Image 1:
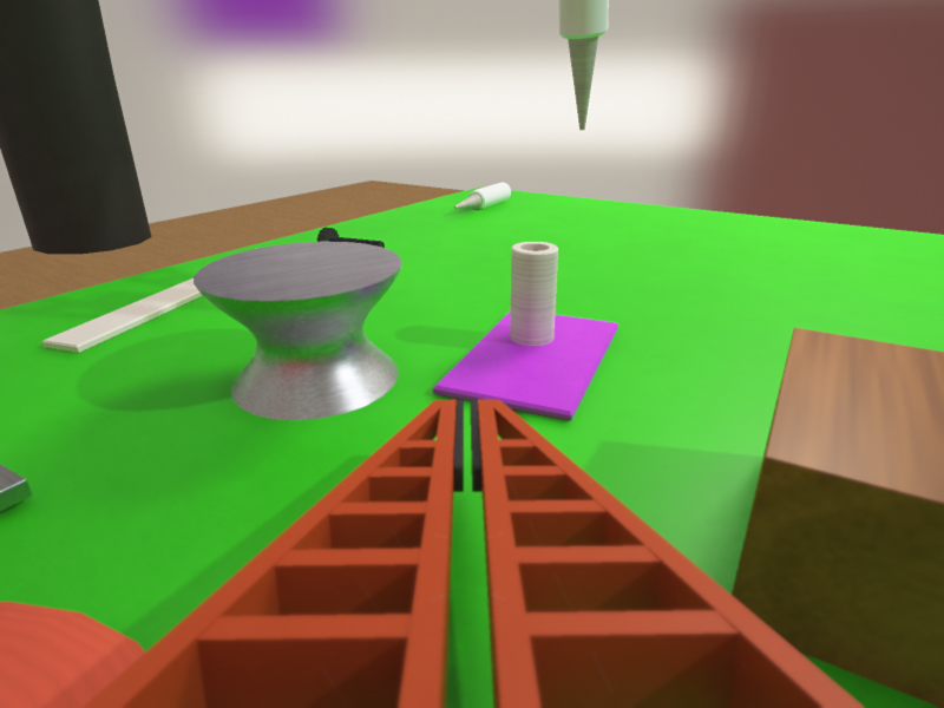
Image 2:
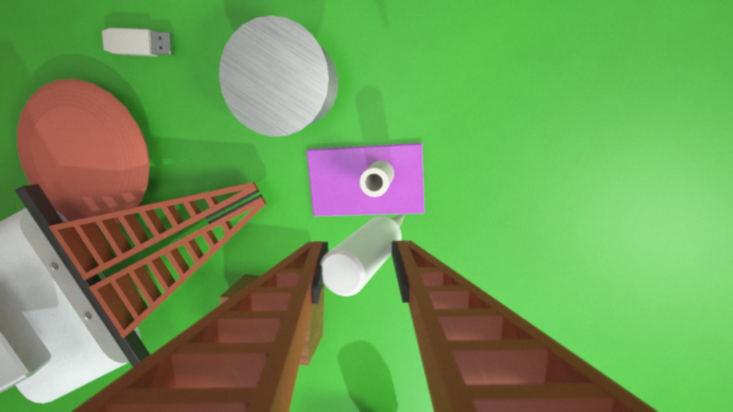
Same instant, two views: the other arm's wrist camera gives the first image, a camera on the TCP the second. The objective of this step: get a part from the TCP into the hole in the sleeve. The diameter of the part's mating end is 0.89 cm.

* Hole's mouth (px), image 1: (534, 247)
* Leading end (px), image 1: (582, 129)
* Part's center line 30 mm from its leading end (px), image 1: (583, 20)
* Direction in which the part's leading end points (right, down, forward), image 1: [0.10, 0.81, 0.57]
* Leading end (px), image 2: (402, 216)
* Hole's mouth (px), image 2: (373, 182)
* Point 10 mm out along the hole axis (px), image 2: (371, 186)
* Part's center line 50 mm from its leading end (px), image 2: (360, 255)
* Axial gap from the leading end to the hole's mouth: 0.0340 m
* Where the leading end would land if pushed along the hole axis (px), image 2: (407, 199)
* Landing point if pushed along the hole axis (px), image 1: (575, 237)

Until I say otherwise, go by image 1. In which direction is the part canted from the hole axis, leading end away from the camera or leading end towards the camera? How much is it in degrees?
Away, 10 degrees

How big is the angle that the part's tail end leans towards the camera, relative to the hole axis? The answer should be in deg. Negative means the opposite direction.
10

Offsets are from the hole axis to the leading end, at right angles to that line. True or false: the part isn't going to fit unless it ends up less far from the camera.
True

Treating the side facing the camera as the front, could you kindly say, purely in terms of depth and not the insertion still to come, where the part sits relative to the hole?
Behind it

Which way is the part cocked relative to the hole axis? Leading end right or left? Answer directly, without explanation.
Right

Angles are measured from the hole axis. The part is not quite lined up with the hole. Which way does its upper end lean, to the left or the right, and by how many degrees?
To the left, 3°

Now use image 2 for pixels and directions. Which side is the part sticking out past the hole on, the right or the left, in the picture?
right

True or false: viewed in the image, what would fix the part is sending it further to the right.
False
